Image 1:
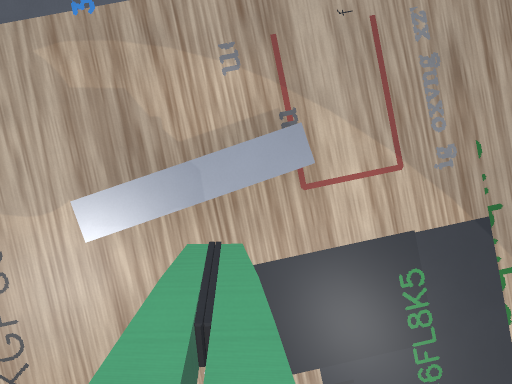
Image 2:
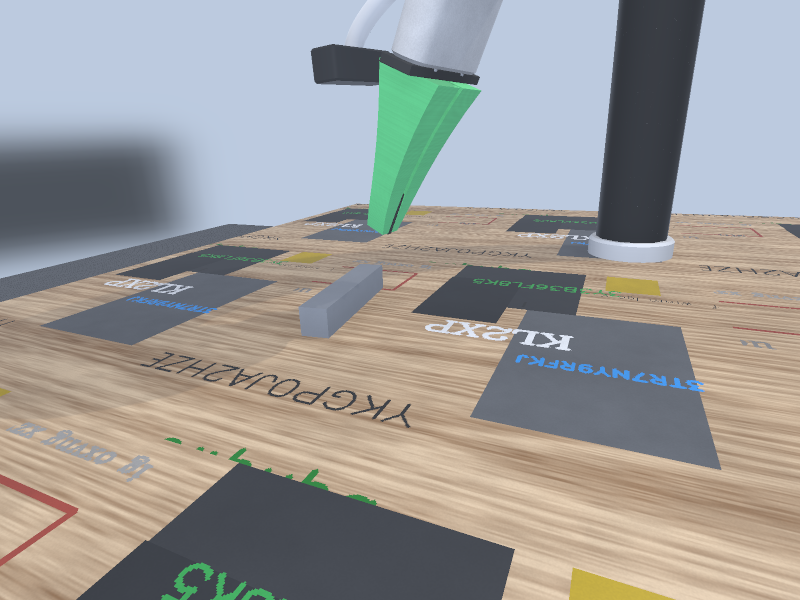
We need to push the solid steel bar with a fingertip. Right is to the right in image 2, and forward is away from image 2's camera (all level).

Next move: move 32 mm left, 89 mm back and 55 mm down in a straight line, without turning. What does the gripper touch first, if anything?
Nothing
